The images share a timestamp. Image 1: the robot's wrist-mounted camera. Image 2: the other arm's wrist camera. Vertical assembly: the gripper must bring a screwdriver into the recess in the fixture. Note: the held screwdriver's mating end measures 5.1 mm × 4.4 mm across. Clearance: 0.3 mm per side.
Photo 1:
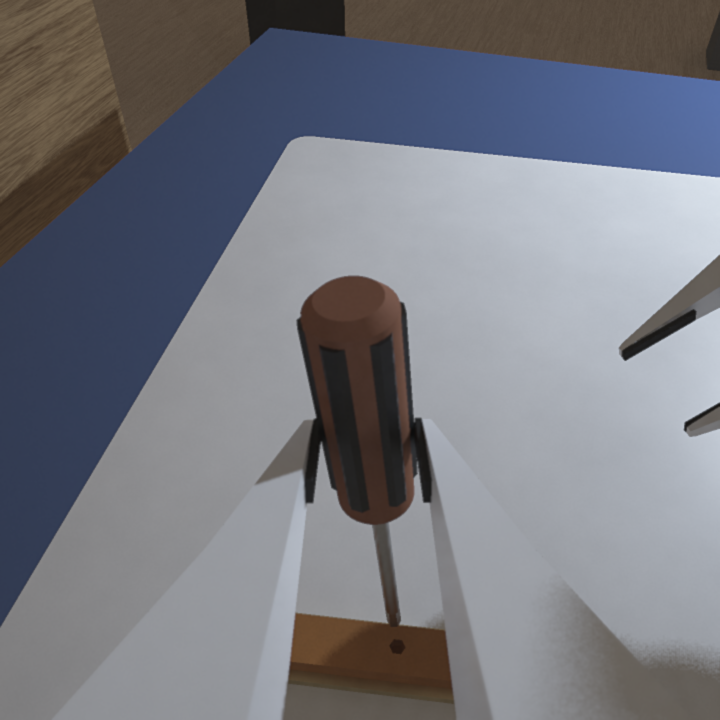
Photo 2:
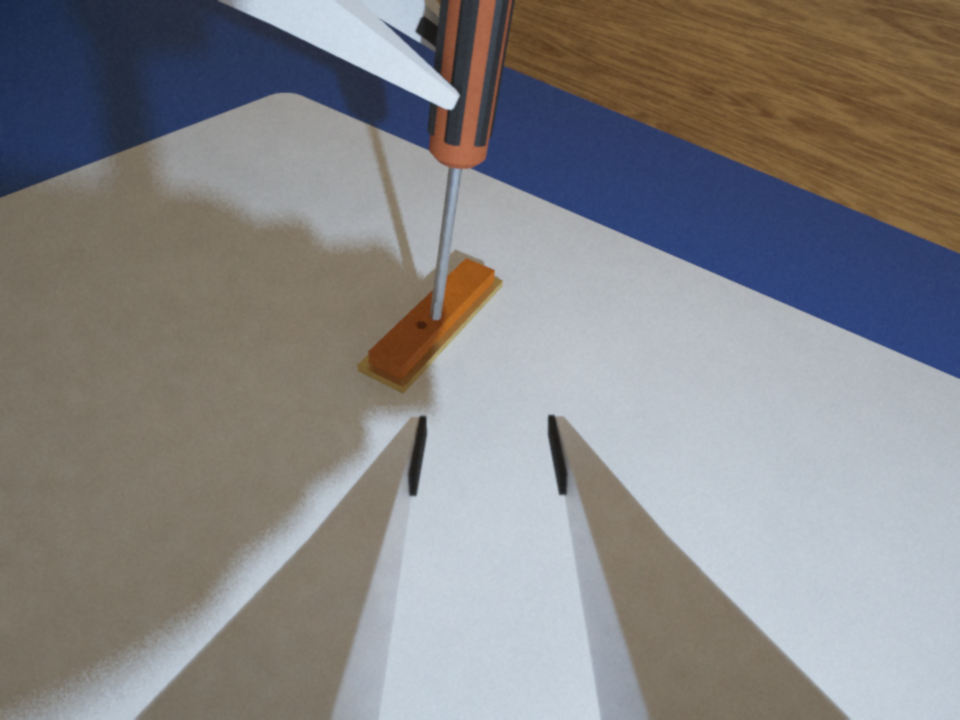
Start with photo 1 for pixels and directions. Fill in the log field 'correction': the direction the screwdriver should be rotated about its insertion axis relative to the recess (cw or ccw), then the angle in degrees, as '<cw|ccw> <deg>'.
cw 6.6

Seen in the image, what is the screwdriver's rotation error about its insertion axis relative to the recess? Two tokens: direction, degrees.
anticlockwise 6.6

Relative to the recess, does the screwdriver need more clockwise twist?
Yes.

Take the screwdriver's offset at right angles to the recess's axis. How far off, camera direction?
6.2 mm too far from the camera.

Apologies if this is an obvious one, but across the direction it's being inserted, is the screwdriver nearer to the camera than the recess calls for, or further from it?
further

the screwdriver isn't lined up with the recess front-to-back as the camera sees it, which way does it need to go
forward, toward the camera

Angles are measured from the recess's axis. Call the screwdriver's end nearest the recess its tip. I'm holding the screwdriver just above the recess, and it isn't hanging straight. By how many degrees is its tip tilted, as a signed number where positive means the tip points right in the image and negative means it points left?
5.6°

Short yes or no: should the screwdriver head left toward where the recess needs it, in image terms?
No

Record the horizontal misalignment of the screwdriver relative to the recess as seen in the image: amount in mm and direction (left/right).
1.8 mm left

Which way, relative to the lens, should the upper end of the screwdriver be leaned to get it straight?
Toward the lens
